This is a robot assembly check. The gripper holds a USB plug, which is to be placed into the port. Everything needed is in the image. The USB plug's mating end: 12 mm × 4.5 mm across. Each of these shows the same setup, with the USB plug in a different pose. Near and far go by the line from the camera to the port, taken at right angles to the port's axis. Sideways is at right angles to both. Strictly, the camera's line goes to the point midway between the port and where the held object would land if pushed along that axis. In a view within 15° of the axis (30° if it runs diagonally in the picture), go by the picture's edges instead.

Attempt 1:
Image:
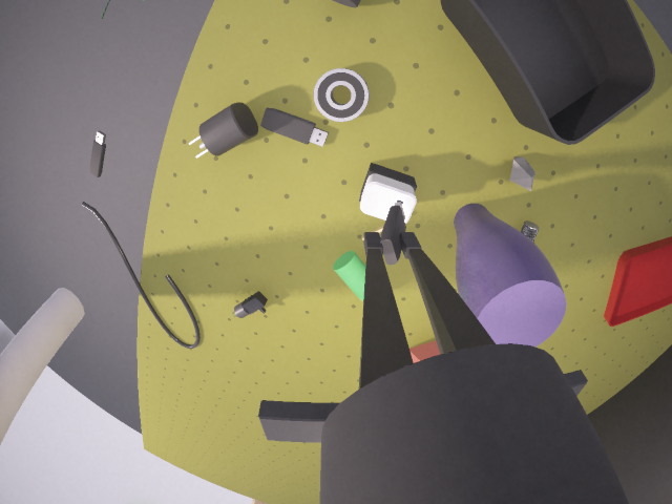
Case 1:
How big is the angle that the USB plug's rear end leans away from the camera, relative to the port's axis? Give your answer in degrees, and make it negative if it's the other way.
0

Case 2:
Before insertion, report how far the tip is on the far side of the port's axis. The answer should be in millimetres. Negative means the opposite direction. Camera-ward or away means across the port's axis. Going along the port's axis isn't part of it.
-0.7

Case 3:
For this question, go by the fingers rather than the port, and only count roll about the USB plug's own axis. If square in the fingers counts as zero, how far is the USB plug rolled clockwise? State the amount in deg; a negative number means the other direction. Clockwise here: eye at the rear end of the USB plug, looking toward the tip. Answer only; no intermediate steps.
-21

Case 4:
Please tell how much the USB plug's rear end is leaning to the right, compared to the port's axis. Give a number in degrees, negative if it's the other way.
-9
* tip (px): (400, 210)
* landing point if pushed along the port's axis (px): (399, 207)

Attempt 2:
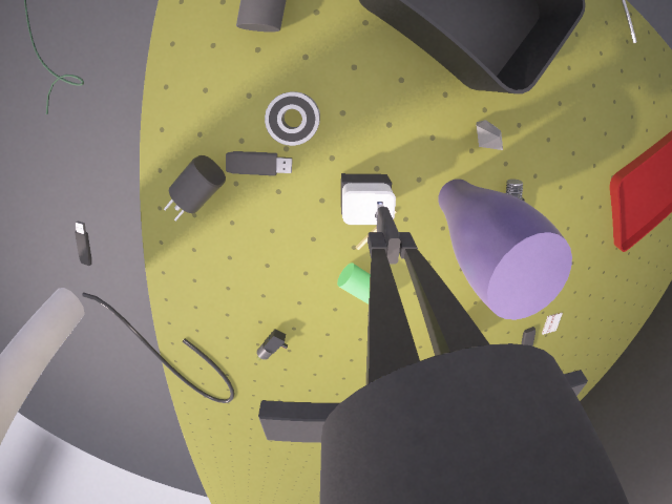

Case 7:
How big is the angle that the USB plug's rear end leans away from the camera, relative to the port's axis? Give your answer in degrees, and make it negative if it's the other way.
0

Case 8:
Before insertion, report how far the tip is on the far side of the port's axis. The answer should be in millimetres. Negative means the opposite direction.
0.0

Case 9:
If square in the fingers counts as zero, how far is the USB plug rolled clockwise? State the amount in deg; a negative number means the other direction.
0

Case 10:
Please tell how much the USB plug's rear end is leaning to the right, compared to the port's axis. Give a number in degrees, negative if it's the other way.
0
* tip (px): (379, 212)
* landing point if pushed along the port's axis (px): (379, 209)

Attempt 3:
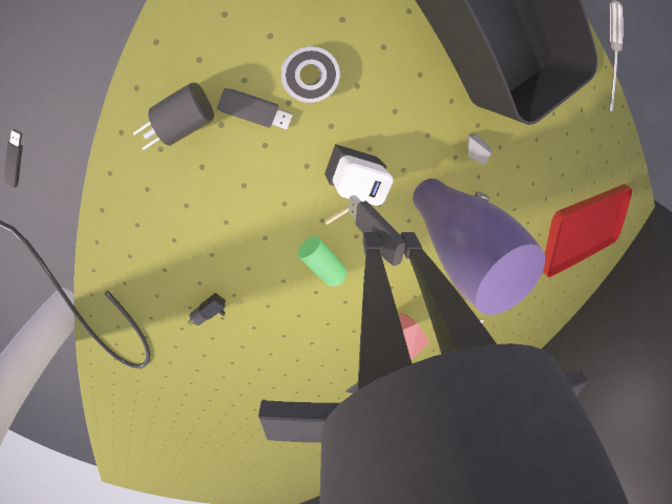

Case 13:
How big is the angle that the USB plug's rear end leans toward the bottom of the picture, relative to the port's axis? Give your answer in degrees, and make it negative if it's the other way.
8

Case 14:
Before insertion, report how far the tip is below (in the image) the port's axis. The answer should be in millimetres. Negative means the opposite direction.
3.2

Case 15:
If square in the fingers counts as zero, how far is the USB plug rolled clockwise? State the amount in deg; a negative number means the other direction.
3

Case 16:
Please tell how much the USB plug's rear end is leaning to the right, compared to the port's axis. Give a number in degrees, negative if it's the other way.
15
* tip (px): (351, 202)
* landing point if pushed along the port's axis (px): (347, 195)
